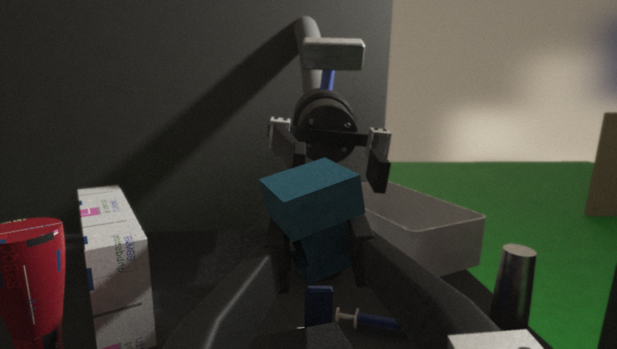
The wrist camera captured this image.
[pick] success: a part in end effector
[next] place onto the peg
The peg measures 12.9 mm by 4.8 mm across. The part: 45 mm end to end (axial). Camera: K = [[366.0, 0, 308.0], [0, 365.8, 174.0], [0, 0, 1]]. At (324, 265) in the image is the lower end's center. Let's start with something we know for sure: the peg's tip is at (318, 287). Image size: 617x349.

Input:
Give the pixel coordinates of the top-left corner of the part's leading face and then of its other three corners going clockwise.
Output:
(294, 267), (339, 248), (356, 264), (308, 285)

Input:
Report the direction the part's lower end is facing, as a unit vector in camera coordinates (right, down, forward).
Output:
[0.18, 0.92, 0.36]

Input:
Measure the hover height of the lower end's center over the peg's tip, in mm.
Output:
10.1 mm

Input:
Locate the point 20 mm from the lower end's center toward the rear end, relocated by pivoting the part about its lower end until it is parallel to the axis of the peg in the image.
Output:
(325, 224)

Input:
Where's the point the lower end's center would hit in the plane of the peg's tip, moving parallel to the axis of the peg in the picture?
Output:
(324, 285)

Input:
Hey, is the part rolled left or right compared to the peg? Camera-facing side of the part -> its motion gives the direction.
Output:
right

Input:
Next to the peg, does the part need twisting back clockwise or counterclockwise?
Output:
clockwise

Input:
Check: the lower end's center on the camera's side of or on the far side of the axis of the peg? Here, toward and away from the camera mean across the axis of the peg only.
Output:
far side

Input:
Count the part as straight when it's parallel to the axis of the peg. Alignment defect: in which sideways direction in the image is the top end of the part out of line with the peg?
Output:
Left

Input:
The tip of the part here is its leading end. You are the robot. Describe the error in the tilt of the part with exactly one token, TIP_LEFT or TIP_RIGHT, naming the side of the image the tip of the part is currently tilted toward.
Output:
TIP_RIGHT

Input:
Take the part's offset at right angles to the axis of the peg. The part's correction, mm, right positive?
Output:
-2.4 mm

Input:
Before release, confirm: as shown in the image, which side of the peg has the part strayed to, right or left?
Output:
Right

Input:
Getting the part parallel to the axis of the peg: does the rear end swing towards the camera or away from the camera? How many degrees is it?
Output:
away, 9 degrees

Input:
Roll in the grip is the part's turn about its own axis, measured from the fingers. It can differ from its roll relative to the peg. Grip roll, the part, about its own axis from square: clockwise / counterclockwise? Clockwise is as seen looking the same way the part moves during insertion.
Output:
counterclockwise
